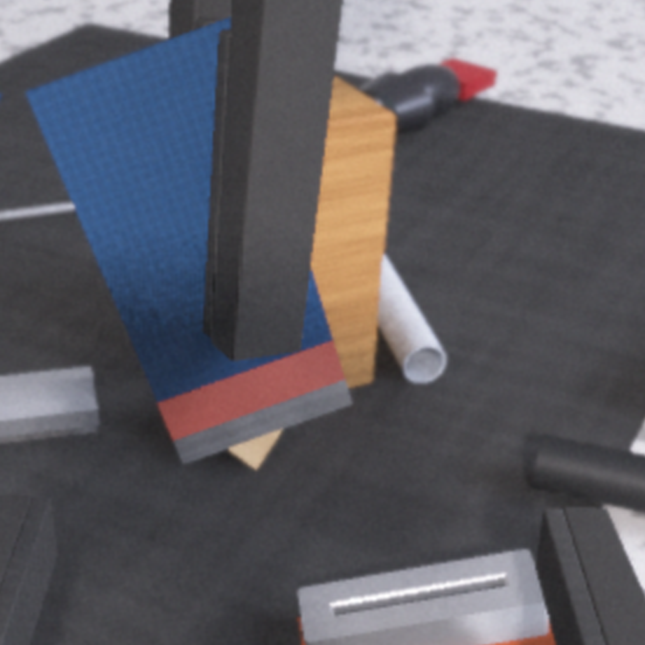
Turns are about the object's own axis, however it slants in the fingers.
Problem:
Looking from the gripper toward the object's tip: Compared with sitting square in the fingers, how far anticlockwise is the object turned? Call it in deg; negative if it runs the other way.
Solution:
-17
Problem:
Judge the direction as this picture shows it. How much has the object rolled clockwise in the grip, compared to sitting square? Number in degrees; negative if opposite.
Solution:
17
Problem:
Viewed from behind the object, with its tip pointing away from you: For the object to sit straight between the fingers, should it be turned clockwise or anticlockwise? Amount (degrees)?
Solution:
17° anticlockwise
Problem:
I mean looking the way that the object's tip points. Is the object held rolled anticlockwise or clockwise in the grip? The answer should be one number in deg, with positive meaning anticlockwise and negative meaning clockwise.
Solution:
-17
